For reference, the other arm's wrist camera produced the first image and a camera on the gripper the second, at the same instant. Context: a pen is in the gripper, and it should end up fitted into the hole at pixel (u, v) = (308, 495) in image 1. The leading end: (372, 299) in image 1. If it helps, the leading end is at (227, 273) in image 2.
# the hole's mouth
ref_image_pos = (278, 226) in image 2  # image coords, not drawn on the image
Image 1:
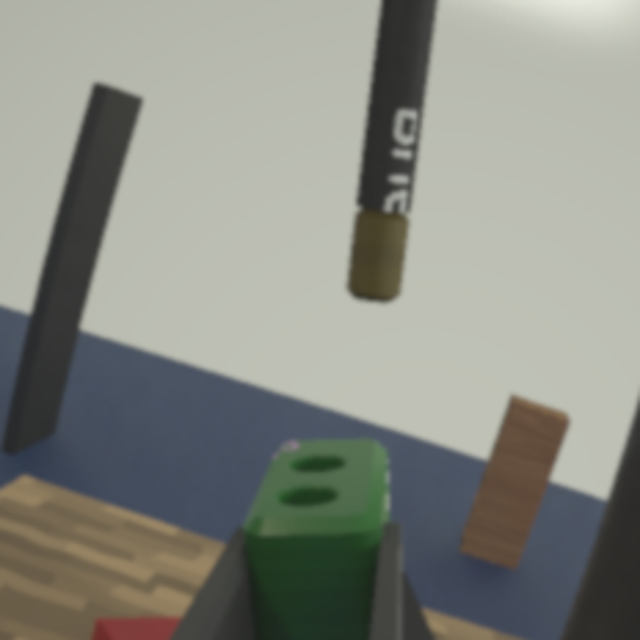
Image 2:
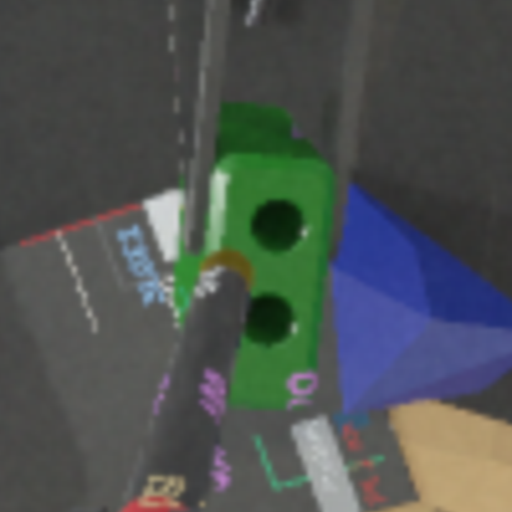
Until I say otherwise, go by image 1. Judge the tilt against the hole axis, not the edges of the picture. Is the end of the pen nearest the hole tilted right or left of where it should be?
left
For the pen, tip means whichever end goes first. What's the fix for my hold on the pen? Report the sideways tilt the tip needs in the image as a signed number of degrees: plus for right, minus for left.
8.6°
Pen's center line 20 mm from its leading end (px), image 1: (390, 145)
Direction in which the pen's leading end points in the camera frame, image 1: [-0.12, 0.94, 0.33]
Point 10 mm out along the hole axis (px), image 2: (286, 241)
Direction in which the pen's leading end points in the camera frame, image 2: [0.02, -0.29, 0.96]
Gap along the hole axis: 25.9 mm
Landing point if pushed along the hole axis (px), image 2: (211, 231)
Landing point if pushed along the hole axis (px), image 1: (380, 489)
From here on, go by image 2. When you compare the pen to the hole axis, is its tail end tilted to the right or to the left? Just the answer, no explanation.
Left
